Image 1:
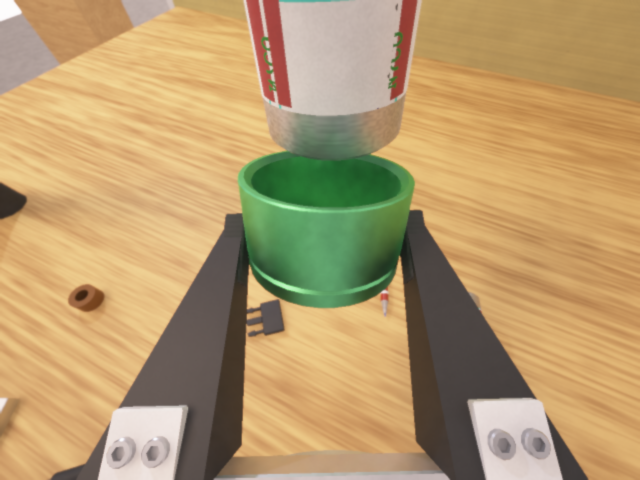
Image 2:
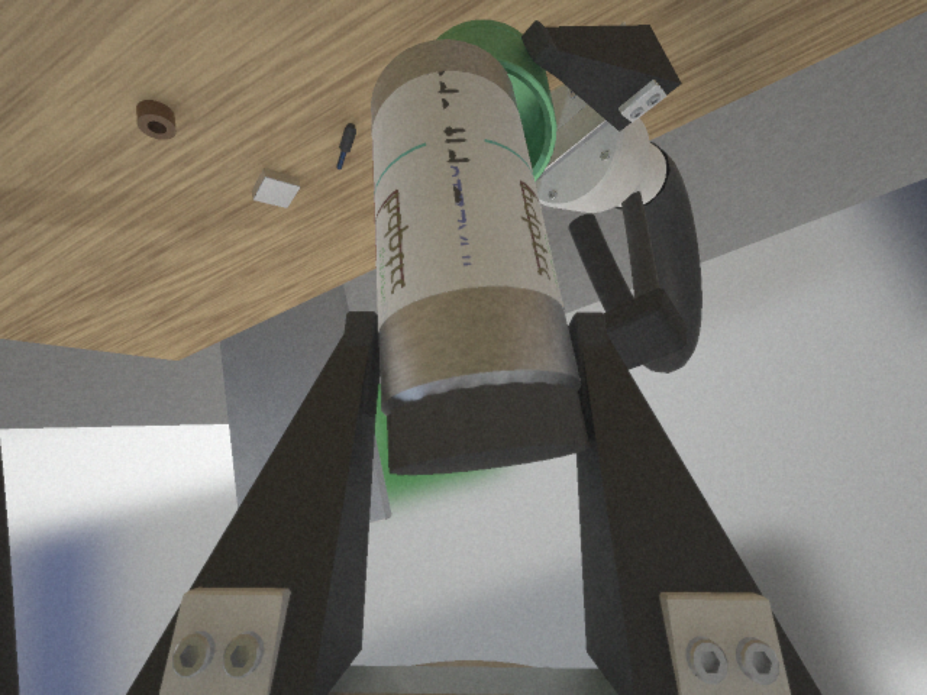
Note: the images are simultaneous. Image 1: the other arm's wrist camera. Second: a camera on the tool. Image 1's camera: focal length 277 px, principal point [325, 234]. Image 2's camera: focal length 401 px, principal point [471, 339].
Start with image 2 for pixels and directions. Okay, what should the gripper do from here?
Swing the held object's rear end 8° to the left and 12° nearer to the camera, pivoting on its leading end. Shift the held object 13.8 mm to the right and 14.9 mm further from the camera. Then push it straight in.
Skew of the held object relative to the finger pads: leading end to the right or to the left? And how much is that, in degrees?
left, 7°
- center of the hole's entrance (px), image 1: [326, 171]
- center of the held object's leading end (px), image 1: [334, 129]
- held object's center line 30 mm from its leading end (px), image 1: [332, 30]
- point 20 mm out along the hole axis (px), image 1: [329, 104]
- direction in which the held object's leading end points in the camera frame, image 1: [0.04, 0.69, 0.72]
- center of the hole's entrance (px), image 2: [481, 142]
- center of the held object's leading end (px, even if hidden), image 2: [443, 111]
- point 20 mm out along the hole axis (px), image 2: [481, 173]
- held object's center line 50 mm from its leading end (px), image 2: [459, 234]
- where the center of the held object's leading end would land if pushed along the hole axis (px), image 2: [445, 98]
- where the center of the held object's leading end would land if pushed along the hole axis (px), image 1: [333, 153]
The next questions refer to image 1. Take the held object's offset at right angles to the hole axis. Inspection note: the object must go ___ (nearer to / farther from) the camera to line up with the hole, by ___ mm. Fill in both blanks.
Nearer to, 20.2 mm
